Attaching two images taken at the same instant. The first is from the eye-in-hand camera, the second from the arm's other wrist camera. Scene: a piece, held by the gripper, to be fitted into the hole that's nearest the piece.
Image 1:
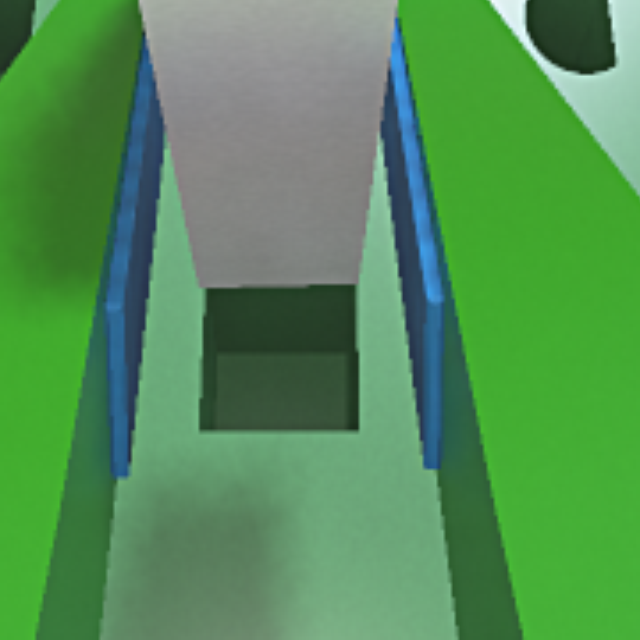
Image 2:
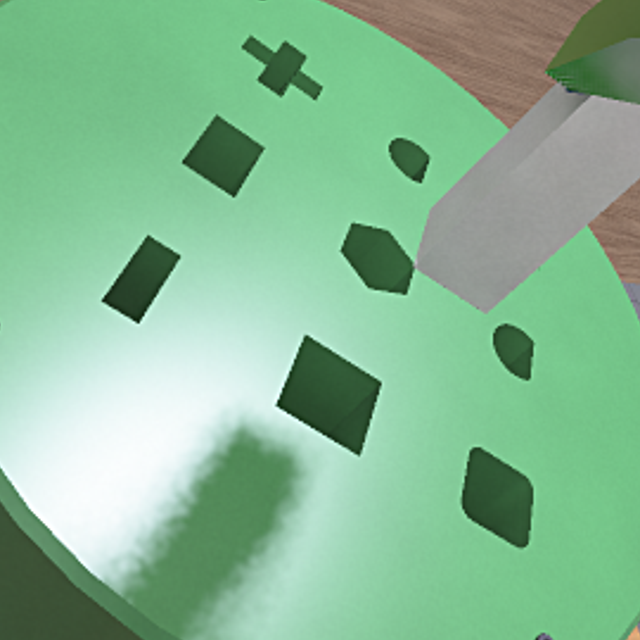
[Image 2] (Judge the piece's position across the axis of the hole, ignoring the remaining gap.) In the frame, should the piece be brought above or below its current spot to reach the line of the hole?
Below
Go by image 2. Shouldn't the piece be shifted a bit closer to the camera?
Yes
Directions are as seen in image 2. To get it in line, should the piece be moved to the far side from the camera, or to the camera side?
To the camera side, 3.2 mm.
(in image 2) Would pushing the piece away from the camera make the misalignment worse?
Yes
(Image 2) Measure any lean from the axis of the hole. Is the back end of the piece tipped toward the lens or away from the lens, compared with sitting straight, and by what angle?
Toward the lens, 3°
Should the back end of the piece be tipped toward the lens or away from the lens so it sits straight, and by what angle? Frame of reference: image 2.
Away from the lens, 3°
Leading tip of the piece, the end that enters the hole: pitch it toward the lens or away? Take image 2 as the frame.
Toward the lens
